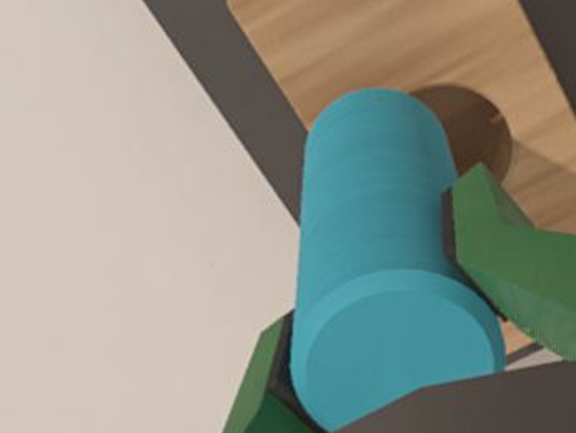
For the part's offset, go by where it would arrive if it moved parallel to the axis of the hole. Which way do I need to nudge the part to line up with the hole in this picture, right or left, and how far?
Right, 14.3 mm
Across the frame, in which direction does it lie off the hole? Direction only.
left
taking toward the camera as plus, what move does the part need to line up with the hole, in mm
-5.0 mm
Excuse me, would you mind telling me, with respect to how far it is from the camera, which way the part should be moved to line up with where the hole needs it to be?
Farther from the camera
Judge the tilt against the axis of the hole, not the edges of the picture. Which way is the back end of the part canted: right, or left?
It's canted right.
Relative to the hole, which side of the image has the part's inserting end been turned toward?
Left
